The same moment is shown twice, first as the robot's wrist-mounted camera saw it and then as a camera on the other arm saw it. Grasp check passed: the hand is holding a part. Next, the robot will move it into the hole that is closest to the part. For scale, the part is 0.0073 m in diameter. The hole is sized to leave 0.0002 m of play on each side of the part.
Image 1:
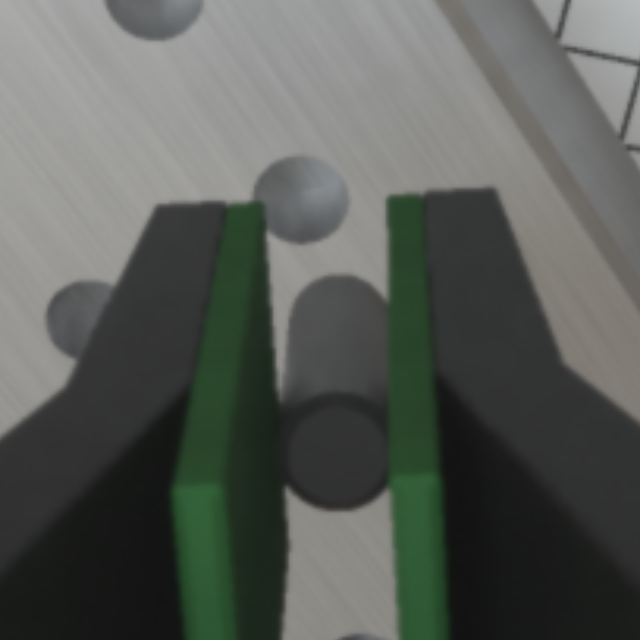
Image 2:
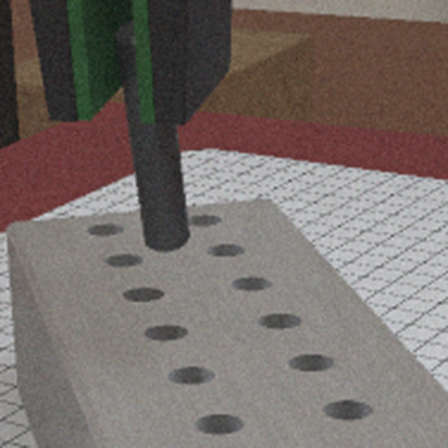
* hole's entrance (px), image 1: (300, 200)
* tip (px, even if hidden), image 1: (340, 321)
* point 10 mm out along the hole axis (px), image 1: (296, 254)
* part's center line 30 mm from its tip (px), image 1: (338, 437)
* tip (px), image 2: (167, 242)
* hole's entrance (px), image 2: (190, 375)
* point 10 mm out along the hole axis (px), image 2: (190, 315)
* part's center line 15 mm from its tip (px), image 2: (155, 152)
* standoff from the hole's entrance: 0.0214 m
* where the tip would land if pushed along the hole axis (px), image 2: (170, 373)
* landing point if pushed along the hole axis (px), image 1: (345, 198)
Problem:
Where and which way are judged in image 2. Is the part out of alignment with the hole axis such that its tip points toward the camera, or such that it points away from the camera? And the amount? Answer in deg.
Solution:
away, 12.5 degrees
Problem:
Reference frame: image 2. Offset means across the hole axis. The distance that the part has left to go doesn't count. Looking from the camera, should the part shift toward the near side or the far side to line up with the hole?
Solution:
Near side
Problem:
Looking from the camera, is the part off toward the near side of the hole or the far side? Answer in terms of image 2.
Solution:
Far side
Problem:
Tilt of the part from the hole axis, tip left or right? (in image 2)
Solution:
right
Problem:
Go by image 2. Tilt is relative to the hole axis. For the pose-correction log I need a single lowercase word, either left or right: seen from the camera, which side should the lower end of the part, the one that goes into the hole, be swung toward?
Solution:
left
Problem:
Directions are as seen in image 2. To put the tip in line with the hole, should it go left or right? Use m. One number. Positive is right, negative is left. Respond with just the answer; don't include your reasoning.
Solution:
+0.0034
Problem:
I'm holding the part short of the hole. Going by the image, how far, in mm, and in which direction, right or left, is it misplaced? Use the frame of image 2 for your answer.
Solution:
3.4 mm, left
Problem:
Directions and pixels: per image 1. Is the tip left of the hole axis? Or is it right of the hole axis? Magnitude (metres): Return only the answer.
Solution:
right, 0.0035 m
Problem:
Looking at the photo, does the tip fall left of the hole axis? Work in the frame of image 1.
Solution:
no
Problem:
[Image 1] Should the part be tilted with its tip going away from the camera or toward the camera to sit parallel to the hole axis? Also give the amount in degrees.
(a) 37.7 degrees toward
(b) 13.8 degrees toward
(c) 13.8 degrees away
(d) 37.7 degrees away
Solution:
b
